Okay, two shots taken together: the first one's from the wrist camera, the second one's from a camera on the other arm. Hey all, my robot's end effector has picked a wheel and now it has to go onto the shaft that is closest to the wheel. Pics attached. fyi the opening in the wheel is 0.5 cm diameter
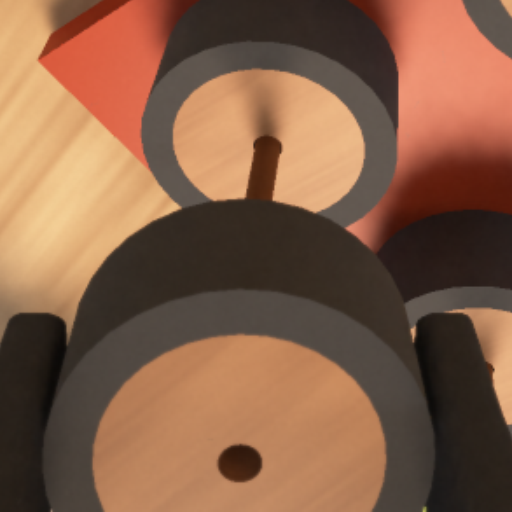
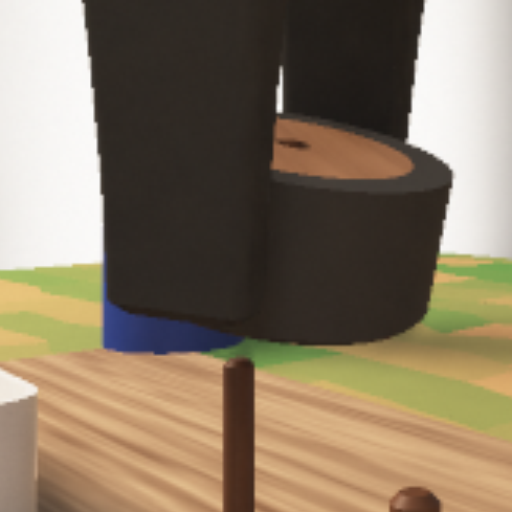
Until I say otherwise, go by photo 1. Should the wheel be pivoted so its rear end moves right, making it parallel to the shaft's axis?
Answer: No
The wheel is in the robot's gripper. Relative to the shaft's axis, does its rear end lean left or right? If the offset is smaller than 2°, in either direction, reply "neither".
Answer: Right
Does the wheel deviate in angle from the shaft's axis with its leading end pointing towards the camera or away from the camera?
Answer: Away
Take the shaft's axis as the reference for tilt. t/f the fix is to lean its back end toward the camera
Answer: false
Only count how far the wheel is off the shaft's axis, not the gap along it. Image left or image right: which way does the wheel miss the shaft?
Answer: Image right
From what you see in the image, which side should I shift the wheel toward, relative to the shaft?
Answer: The left
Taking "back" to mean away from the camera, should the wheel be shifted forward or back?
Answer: back
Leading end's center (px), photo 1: [241, 348]
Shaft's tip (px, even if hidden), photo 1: [239, 307]
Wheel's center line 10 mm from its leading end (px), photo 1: [240, 404]
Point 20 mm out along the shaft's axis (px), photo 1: [216, 440]
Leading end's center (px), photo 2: [270, 280]
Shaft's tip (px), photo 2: [239, 358]
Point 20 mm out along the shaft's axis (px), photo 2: [239, 211]
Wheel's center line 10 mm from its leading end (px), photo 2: [282, 210]
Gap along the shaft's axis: 10.9 mm
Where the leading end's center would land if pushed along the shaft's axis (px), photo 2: [270, 363]
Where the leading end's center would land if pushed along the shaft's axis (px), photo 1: [253, 280]
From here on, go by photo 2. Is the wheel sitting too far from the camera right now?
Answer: No
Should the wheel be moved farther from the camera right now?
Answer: Yes
